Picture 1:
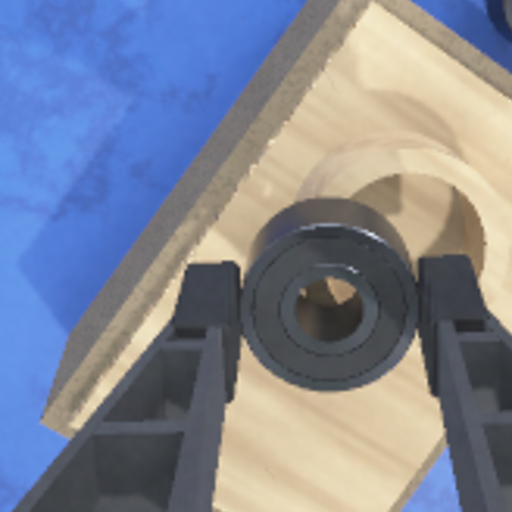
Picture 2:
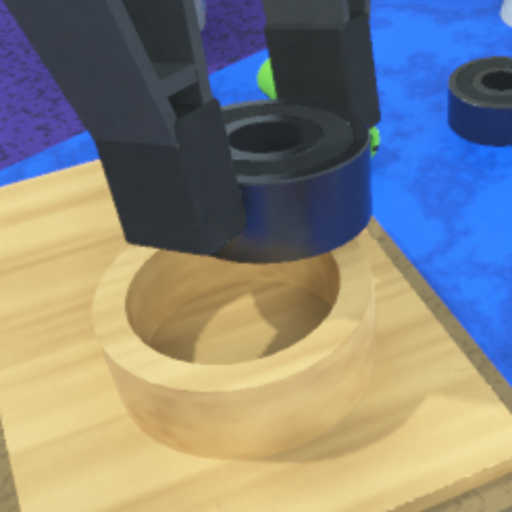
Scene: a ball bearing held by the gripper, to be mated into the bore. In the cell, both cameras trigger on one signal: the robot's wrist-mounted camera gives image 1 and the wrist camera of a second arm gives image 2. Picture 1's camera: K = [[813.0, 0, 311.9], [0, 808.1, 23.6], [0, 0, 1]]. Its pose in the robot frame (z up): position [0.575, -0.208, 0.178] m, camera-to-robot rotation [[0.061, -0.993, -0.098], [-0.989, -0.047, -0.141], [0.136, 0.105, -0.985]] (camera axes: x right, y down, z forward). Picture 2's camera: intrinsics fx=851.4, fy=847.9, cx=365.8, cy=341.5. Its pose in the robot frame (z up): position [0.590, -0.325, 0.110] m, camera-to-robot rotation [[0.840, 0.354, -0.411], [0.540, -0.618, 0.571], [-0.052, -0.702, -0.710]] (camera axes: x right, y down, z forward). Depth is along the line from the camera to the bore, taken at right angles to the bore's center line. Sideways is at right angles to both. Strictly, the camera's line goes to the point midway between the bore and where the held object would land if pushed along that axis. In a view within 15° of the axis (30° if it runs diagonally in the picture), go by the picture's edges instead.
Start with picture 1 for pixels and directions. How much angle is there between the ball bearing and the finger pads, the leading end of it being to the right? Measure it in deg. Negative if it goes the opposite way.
0
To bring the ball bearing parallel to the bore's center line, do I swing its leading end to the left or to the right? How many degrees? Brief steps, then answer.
Leading end at [328, 276]
10 mm back along its center line: [329, 300]
If it were straight, that would be at [336, 297]
The difference has a component of 7.9 px to the left
At about 5.36 px/mm, that's 7.9 / 5.36 = 1.5 mm
Its back end leans asin(1.5 / 10) = 9° that way, so its leading end points to the right
Final answer: Left, 9°
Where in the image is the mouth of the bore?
[405, 253]
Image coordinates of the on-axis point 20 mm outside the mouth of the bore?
[433, 295]
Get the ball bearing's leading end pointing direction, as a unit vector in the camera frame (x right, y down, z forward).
[0.00, -0.16, 0.99]
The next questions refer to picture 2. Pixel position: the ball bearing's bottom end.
[274, 212]
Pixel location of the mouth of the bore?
[233, 286]
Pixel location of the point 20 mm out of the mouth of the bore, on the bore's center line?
[210, 182]
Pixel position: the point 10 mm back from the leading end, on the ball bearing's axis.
[268, 157]
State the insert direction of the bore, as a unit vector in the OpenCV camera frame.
[0.05, 0.70, 0.71]
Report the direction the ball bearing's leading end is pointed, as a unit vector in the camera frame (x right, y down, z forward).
[0.03, 0.80, 0.60]
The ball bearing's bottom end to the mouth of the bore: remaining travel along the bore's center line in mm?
2.6 mm
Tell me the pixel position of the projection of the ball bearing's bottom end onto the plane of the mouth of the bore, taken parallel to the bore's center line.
[276, 224]
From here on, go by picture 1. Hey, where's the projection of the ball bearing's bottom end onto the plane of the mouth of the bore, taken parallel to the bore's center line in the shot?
[326, 270]
